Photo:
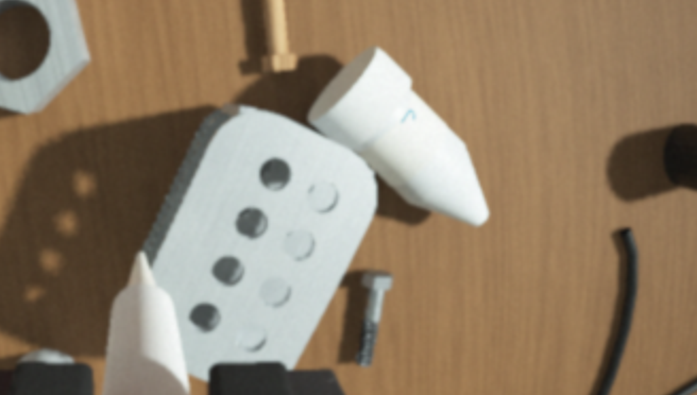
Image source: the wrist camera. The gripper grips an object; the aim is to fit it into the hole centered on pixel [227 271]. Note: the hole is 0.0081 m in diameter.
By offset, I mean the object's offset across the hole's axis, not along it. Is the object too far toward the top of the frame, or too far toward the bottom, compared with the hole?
Too far toward the top
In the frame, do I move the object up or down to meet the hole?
down
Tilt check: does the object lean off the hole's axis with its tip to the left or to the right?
left
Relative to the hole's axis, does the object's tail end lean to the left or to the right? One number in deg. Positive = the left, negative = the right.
-2
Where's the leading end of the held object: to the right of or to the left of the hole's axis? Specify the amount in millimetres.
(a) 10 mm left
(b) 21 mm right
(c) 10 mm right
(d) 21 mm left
d
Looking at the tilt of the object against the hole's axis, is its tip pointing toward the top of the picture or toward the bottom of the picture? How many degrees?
3° down
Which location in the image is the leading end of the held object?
(140, 254)
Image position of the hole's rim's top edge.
(228, 255)
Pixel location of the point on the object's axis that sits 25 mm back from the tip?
(141, 279)
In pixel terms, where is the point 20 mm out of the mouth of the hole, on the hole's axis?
(236, 295)
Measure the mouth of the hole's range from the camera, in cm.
17.1 cm
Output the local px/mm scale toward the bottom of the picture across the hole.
3.9
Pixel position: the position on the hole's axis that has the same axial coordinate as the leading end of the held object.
(230, 278)
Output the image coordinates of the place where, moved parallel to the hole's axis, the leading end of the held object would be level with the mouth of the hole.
(141, 248)
